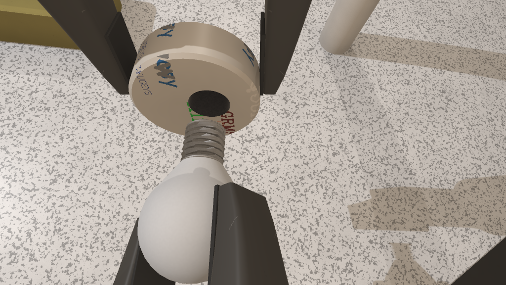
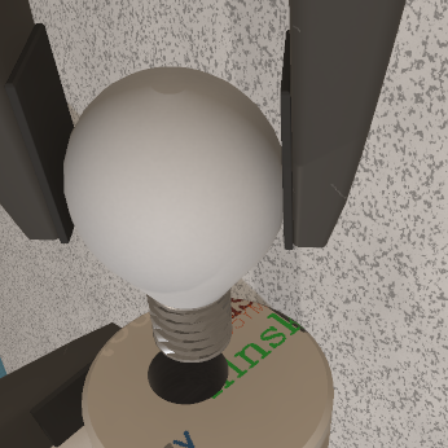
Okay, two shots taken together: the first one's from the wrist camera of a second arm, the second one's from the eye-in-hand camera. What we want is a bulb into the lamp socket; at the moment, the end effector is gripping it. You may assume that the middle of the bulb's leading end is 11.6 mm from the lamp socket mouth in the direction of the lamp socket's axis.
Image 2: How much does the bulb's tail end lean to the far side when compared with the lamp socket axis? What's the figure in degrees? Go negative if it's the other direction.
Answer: 0

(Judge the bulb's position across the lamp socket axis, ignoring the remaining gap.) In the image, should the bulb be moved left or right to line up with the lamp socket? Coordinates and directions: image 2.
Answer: Left

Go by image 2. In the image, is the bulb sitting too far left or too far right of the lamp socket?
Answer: Right

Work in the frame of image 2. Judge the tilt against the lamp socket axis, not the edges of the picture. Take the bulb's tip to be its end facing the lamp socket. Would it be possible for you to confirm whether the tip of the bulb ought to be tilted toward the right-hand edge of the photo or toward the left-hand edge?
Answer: It ought to be tilted toward the right-hand edge.

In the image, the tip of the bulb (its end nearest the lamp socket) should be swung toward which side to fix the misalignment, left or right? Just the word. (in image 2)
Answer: right

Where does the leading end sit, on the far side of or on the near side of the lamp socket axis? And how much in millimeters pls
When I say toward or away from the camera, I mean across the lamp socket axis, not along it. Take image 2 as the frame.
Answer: far side, 0.7 mm

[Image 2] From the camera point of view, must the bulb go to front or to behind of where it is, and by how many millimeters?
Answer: To front, 0.7 mm
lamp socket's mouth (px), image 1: (209, 104)
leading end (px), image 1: (206, 129)
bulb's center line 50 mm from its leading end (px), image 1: (191, 257)
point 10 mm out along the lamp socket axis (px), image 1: (207, 123)
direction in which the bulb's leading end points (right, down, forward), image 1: [0.01, -0.87, 0.49]
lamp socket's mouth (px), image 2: (188, 371)
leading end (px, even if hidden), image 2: (193, 334)
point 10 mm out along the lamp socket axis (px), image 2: (183, 343)
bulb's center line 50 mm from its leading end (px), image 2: (173, 128)
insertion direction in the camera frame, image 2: [-0.04, 0.61, 0.79]
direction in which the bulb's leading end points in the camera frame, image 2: [-0.07, 0.62, 0.78]
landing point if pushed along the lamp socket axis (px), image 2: (198, 367)
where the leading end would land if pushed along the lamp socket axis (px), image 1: (208, 107)
